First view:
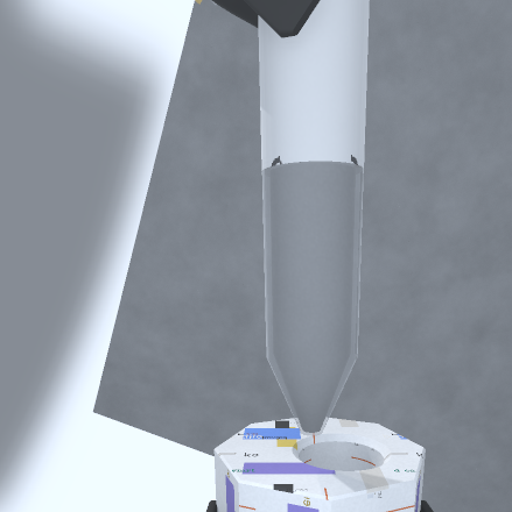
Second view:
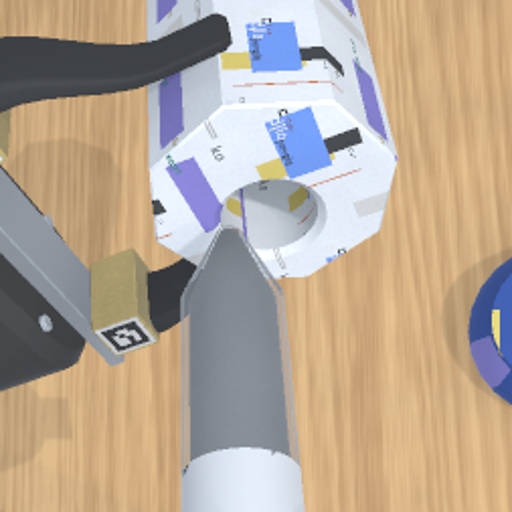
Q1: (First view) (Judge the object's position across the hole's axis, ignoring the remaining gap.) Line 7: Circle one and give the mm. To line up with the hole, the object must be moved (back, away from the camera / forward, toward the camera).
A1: Back, away from the camera, 9.2 mm
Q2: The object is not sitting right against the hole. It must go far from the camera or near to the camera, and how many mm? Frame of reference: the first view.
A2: Far from the camera, by 9.2 mm.
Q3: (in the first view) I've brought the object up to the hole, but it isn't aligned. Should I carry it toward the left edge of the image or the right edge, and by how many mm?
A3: The right edge, 8.7 mm
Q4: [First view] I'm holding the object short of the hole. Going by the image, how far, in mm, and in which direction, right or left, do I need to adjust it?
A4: 8.7 mm, right
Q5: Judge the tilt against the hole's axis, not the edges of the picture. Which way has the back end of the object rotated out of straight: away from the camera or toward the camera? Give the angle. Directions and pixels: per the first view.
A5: Toward the camera, 2°
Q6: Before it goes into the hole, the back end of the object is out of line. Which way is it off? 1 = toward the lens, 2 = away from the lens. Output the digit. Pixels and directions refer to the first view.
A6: 1
